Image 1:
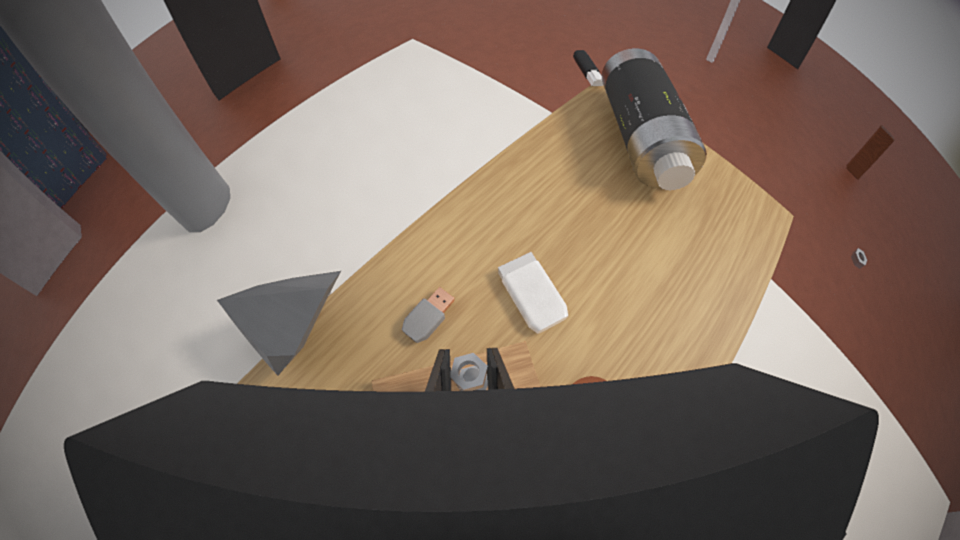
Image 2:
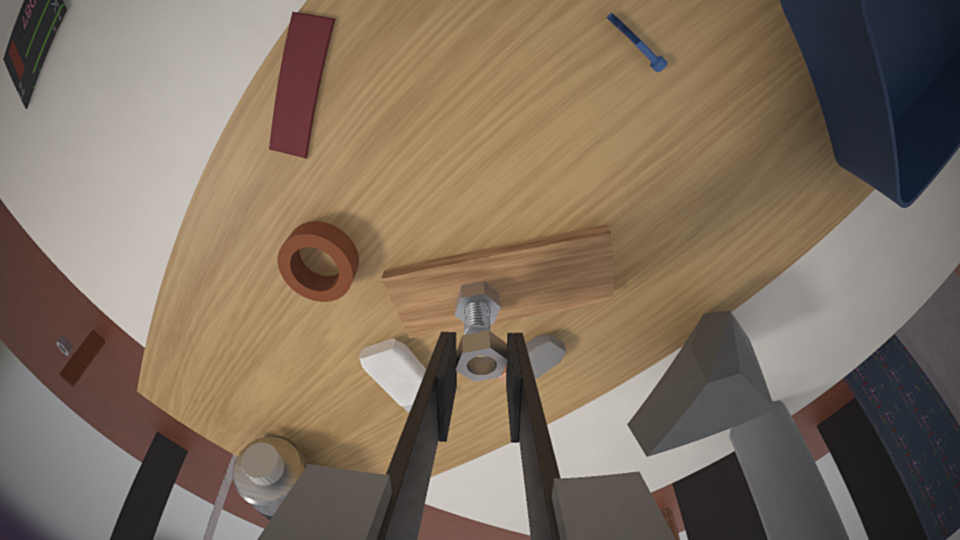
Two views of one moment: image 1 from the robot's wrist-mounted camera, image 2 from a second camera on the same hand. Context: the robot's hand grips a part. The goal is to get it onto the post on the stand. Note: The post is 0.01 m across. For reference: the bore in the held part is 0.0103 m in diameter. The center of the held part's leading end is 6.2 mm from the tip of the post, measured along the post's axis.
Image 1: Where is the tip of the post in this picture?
(472, 376)

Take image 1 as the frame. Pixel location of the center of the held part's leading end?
(469, 374)

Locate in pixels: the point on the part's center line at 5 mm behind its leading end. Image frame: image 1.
(469, 372)

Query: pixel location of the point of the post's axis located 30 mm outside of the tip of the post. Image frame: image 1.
(470, 364)

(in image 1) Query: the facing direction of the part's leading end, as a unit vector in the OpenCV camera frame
[0.04, 0.46, 0.89]

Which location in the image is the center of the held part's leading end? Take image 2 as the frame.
(480, 347)

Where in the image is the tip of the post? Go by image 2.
(477, 335)

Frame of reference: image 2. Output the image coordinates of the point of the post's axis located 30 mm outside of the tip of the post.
(477, 402)

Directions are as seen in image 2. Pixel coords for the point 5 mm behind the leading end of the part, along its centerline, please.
(481, 358)

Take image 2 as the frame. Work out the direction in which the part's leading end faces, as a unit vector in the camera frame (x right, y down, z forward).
[-0.04, -0.59, 0.81]

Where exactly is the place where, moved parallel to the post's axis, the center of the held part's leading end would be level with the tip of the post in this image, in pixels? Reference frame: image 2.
(480, 335)

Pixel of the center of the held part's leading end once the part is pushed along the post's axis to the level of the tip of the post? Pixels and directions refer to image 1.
(470, 376)

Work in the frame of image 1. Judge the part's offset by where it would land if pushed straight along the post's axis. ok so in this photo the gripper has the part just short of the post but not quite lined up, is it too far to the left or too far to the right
too far to the left

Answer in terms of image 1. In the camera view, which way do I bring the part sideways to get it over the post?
To the right

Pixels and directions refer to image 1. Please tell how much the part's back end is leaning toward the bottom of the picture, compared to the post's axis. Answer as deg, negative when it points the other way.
-1

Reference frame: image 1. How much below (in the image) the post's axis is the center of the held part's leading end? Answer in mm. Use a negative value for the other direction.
0
